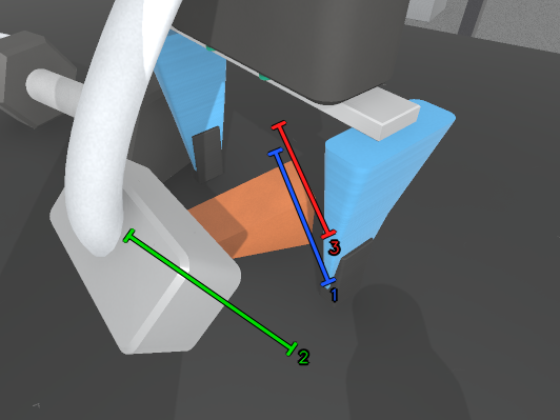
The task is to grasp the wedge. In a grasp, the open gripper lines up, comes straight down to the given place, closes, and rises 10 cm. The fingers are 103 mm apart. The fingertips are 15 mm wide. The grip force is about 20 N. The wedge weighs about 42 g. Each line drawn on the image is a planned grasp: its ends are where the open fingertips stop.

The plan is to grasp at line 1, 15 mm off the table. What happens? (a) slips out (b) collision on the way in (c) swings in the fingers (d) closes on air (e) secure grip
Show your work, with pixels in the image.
Open fingertips: (275, 151) and (328, 281)
Way in: clear.
The fingers overlap it by 17 mm from their tips.
Width at the pads: 32 mm
Once gripped, the pads press on it head-on.
Weight: about 42 g
Center of mass: (251, 217), 26 mm horizontally from the middle of where it's gripped
The pads can hold that.
Answer: e
